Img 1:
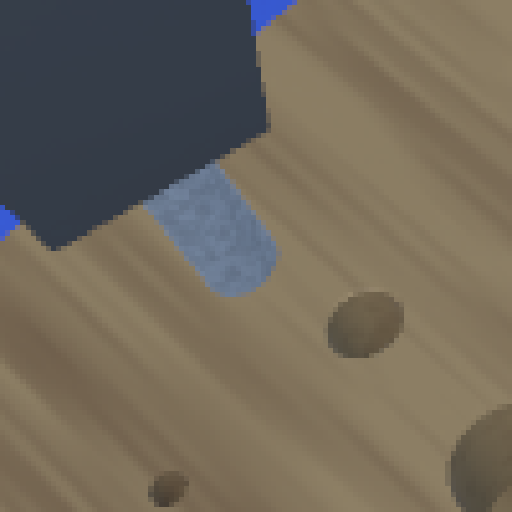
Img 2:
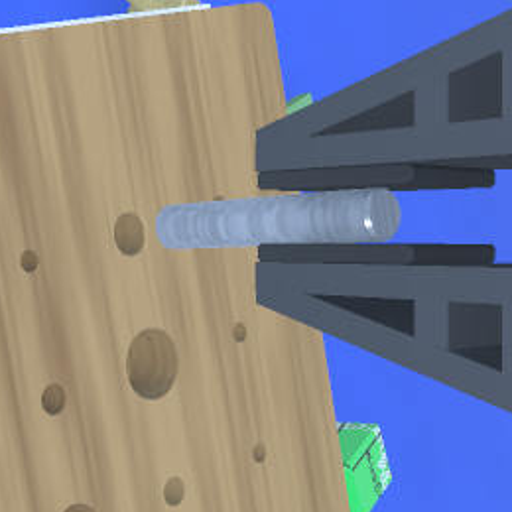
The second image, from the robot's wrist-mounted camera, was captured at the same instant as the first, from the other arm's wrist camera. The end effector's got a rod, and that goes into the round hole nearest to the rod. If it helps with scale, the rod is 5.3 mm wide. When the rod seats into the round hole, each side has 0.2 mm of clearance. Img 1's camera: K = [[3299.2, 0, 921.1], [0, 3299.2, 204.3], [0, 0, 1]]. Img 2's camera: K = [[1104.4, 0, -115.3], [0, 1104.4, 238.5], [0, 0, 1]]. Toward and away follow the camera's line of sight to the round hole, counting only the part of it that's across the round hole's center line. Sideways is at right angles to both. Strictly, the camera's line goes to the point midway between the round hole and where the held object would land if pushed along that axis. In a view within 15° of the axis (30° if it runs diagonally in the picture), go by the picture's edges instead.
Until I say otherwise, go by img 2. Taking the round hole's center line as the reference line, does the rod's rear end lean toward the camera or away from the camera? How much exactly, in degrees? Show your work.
If it were straight, the rod would be seen about 47° from end-on
It's seen about 43° from end-on
Its rear end leans 47 - 43 = 4° toward the camera, so its tip points away from the camera
Answer: 4° toward
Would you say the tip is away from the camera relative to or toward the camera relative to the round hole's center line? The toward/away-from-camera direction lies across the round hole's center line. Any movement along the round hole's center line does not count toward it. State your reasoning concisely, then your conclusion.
Img 2: tip at [169, 227], round hole at [130, 233]
Img 1: tip at [243, 265], round hole at [363, 323]
Let g be the gap along the axis, d the offset away from img 2's camera, and s the offset downward in img 2
s ≈ -0.5 mm
In img 2 it looks 4.6 mm out along the axis: 0.7 g + 0.71 d = 4.6
In img 1 it looks -4.9 mm across the axis (right is positive): 1.0 d + 0.08 s = -4.9
Solving: g = 11.5 mm, d = -4.9 mm
Answer: toward
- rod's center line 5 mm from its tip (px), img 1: [212, 225]
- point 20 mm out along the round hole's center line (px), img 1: [263, 154]
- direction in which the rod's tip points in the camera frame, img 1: [0.24, 0.54, 0.81]
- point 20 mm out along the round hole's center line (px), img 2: [256, 226]
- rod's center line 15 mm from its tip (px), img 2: [268, 221]
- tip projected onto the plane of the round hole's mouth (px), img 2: [102, 231]
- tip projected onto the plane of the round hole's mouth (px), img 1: [301, 357]
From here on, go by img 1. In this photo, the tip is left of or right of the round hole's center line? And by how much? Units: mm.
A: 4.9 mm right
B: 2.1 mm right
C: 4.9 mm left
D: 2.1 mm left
C
